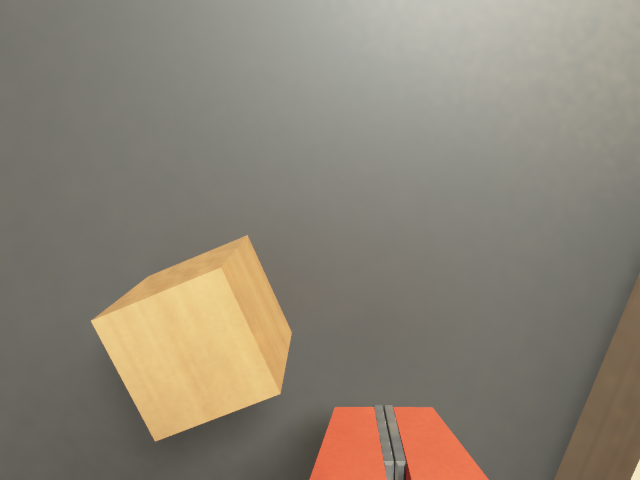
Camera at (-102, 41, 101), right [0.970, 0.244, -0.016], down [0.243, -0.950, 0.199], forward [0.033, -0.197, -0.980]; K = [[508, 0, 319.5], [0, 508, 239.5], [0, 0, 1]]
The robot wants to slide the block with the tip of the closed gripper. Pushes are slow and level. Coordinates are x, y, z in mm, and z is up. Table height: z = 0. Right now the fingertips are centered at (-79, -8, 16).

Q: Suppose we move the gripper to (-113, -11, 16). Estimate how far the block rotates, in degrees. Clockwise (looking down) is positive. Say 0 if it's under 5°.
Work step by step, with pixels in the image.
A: The push goes from (382, 428) to (197, 399).
In the image, it goes mostly left.
The center of mass is at (206, 327). Projected to the push's height, it's at (202, 333).
The push's line passes below the center of mass.
Pushing left, below the center of mass, turns it clockwise.
Answer: 23

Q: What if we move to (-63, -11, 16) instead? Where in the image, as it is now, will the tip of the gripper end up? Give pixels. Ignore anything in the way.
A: (457, 464)
